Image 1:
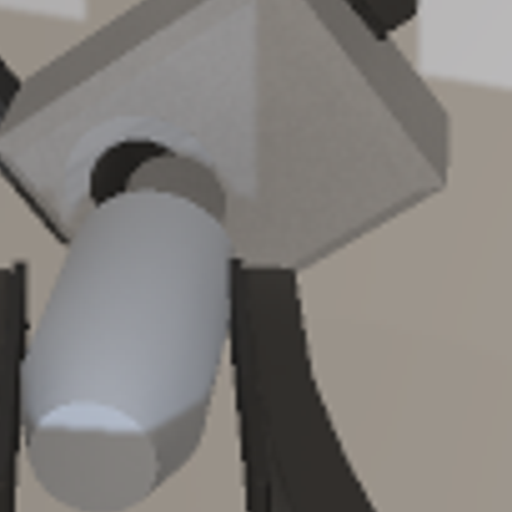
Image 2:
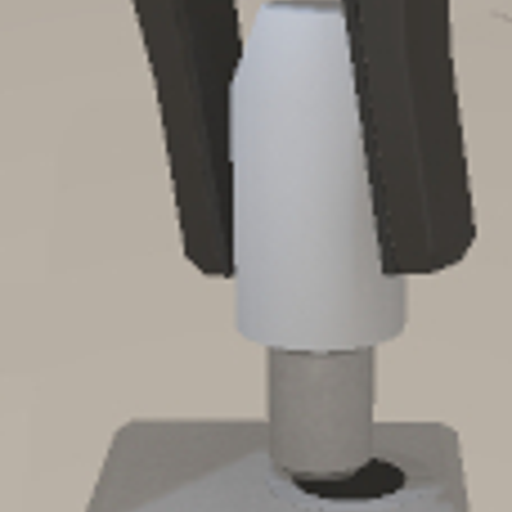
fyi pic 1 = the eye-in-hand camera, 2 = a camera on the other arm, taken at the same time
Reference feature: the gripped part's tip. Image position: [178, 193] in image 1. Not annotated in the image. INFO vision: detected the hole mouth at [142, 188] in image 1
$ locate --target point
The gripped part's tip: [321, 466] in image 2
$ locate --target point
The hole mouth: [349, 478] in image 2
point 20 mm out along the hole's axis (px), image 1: [103, 296]
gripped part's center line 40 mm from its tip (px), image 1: [98, 439]
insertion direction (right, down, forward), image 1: [0.19, -0.37, 0.91]
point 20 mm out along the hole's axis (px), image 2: [349, 269]
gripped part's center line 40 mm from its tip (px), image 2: [319, 35]
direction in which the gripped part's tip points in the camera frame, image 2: [0.01, 0.95, 0.32]
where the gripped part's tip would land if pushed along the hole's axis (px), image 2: [321, 468]
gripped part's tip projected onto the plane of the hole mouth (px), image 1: [178, 192]

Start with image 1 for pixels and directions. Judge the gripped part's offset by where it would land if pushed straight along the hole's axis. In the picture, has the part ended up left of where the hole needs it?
No

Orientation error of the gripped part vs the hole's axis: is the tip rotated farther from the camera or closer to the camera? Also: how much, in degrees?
0 degrees

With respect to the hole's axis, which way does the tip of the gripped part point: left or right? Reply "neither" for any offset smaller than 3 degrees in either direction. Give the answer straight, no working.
neither
